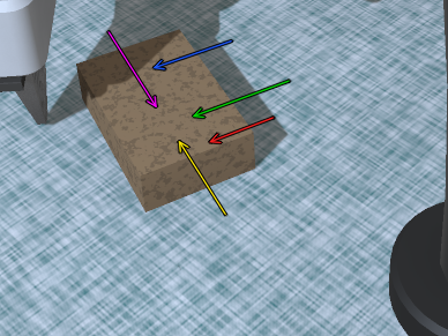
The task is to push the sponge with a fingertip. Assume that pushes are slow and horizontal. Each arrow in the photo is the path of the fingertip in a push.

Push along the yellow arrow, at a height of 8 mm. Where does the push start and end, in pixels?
From [225, 214] to [179, 141]

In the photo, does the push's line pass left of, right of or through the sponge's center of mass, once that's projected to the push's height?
Through it

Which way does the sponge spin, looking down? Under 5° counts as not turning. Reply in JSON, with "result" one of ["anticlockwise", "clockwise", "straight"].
{"result": "straight"}
